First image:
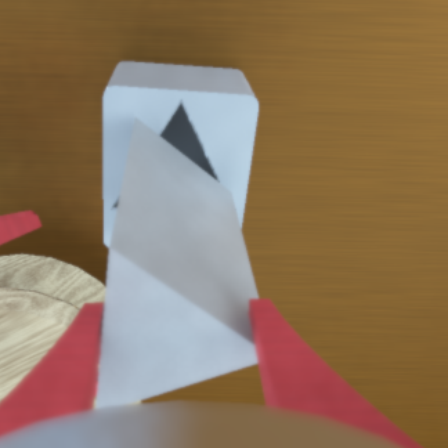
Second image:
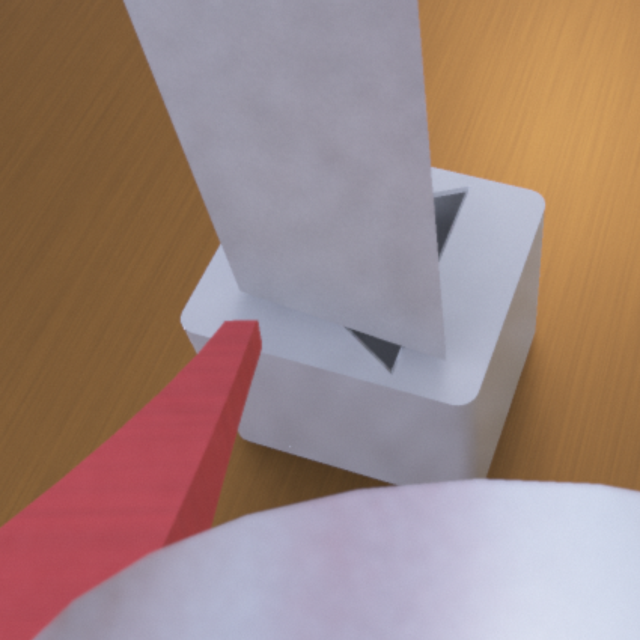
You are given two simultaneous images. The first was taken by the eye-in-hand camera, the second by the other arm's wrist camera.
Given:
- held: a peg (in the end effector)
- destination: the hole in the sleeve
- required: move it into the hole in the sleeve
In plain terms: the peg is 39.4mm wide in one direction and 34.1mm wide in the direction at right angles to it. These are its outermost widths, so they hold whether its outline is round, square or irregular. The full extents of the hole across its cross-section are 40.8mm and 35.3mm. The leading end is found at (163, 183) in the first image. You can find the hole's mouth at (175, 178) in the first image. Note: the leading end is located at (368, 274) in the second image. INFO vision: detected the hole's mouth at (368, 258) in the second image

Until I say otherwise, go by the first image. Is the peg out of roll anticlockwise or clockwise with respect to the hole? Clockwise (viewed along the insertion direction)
Anticlockwise

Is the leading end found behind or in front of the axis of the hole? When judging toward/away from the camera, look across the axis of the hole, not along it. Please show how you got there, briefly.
The first image: leading end at (163, 183), hole at (175, 178)
The second image: leading end at (368, 274), hole at (368, 258)
Let g be the gap along the axis, d the offset away from the first image's camera, and s the offset to the right in the first image
s ≈ -4.1 mm
In the first image it looks 1.5 mm out along the axis: 0.33 g + 0.94 d + 0.03 s = 1.5
In the second image it looks -2.8 mm out along the axis: 0.61 g - 0.36 d + 0.71 s = -2.8
Solving: g = 1.0 mm, d = 1.4 mm
Answer: Behind

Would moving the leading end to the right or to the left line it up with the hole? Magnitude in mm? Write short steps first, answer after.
Leading end at (163, 183), hole at (175, 178)
Gap along the axis ≈ 0.9 mm
Pushed straight in, it lands at (163, 182)
Its miss has a component of 12.4 px to the left
Scale that way ≈ 3.04 px/mm
Offset = 12.4 / 3.04 = 4.1 mm
Answer: 4.1 mm right
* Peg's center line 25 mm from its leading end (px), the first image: (162, 212)
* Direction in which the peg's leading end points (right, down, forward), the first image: [0.00, -0.56, 0.83]
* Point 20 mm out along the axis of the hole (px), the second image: (355, 184)
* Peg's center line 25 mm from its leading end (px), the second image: (350, 178)
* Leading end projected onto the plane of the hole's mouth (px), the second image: (369, 277)
